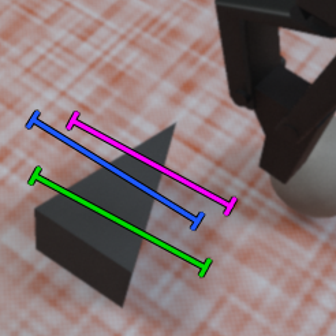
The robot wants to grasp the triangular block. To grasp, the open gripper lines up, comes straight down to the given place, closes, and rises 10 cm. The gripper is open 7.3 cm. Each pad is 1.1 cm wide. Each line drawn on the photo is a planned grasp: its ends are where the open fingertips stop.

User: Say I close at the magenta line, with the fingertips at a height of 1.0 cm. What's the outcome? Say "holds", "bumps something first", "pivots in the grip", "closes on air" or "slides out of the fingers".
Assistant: holds
